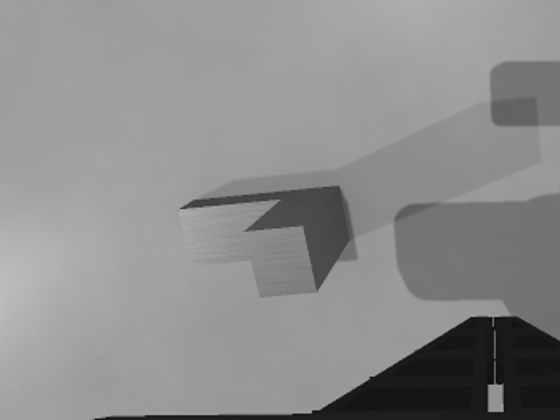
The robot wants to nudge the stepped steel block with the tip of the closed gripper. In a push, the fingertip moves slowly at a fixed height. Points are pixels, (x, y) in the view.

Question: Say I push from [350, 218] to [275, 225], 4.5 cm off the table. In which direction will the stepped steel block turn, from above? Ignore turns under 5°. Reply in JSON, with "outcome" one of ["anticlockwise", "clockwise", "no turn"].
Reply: {"outcome": "anticlockwise"}
